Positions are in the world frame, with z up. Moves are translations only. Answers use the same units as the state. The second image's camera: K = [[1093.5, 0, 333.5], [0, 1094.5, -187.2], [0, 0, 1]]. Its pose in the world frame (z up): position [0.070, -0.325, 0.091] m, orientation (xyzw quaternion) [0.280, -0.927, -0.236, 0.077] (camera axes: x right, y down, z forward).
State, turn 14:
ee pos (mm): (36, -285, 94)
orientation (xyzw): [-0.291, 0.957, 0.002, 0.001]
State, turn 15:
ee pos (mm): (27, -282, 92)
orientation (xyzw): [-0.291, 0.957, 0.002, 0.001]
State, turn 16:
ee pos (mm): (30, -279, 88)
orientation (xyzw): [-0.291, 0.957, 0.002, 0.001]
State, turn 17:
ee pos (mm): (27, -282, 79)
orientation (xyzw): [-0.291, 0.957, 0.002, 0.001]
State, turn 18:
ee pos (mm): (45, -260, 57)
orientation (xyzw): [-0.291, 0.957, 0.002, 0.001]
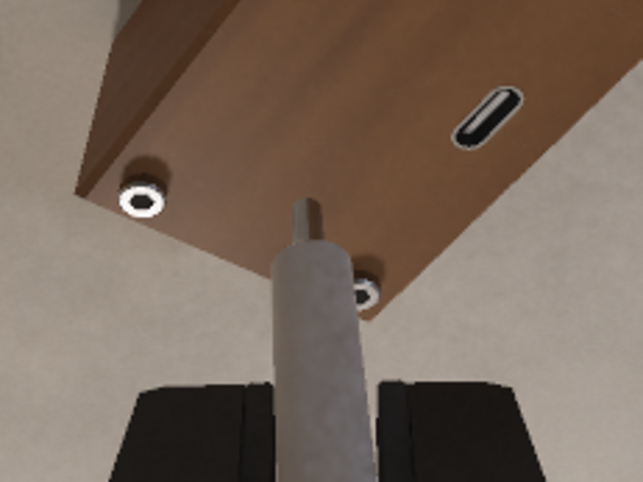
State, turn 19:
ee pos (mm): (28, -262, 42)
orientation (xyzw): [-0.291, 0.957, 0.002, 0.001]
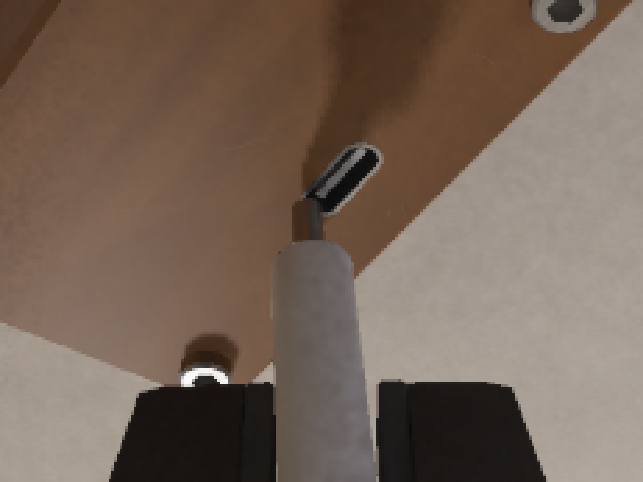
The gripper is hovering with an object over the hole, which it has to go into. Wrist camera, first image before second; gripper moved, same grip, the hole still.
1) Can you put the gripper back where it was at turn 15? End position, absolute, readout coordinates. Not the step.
(27, -282, 92)

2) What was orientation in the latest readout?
[-0.291, 0.957, 0.002, 0.001]
